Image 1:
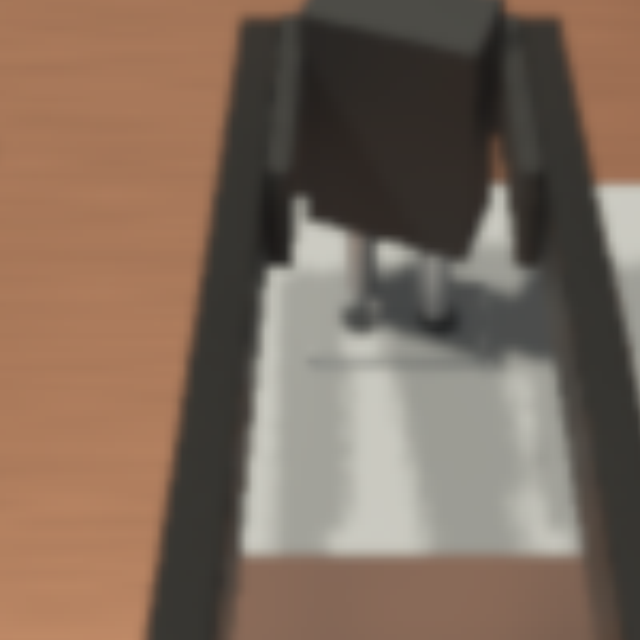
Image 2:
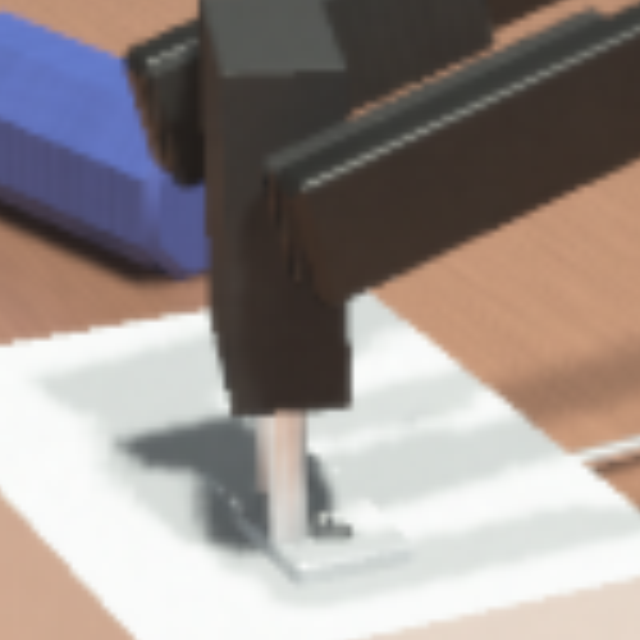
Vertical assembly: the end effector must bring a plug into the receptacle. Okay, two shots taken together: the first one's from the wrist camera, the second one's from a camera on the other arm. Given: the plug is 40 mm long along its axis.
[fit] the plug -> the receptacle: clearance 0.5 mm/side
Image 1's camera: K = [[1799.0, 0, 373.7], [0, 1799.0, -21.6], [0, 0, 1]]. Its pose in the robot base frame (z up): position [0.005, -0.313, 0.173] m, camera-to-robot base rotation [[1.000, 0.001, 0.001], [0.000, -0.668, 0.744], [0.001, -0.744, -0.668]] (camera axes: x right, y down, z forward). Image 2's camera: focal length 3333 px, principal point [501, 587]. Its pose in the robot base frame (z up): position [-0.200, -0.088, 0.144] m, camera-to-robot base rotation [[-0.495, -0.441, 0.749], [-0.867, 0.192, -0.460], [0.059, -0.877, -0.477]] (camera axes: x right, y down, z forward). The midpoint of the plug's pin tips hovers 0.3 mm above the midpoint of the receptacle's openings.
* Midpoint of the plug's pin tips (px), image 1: [397, 297]
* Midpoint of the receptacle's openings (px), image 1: [401, 317]
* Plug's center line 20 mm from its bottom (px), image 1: [399, 160]
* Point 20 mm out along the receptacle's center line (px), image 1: [403, 188]
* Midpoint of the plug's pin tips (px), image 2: [282, 508]
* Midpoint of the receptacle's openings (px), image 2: [305, 504]
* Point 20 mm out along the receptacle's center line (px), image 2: [313, 272]
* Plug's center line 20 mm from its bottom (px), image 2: [276, 277]
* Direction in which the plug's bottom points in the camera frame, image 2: [-0.01, 0.87, 0.50]
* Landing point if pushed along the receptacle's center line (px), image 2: [281, 512]
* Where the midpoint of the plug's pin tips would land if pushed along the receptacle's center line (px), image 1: [397, 299]

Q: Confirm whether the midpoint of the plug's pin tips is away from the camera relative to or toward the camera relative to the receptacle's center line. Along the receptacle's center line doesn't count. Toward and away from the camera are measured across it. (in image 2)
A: Toward

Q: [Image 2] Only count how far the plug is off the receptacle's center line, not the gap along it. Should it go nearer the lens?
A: No

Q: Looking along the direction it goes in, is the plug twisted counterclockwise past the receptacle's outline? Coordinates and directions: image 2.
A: No.

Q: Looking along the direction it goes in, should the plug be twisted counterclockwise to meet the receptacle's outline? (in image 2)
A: Yes.

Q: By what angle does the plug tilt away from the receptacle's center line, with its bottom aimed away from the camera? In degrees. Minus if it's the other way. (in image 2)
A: 1.3

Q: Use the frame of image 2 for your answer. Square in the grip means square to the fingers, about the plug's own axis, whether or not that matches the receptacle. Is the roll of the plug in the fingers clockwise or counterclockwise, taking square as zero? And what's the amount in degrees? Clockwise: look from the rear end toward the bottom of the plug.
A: 19.7° clockwise

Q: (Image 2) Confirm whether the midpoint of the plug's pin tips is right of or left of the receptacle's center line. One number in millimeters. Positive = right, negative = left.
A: -2

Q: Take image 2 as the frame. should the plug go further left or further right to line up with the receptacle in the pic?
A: further right

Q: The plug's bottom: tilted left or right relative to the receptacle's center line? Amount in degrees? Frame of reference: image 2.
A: 2.7° right
